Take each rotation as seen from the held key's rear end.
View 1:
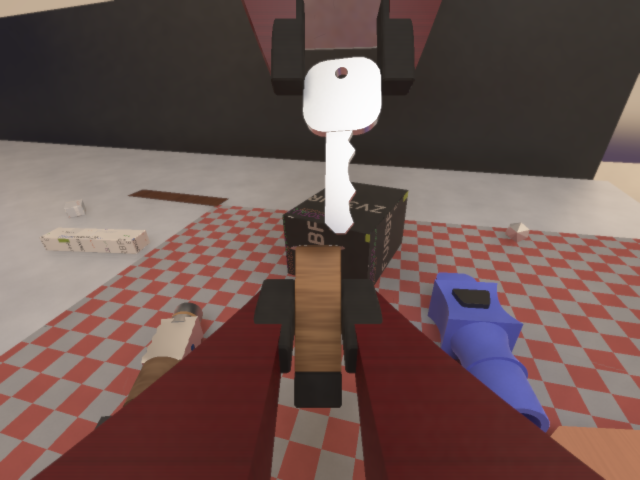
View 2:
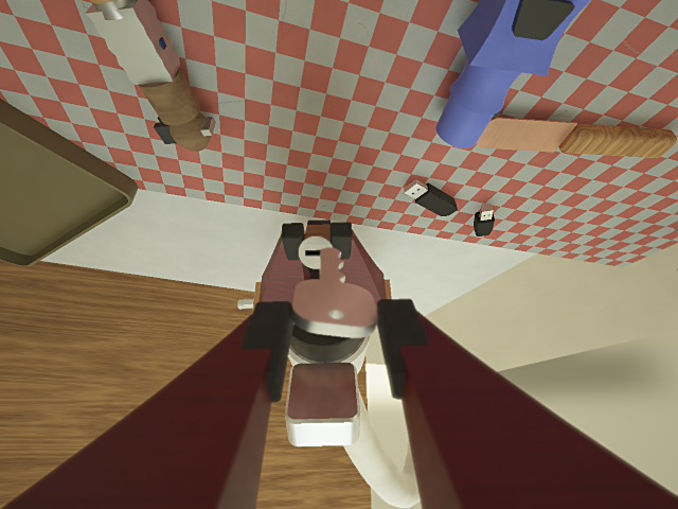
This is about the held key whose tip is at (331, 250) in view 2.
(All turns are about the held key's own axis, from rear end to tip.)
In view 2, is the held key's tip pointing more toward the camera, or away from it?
Away
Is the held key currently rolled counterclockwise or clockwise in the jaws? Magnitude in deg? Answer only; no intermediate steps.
Clockwise, 10.2 degrees
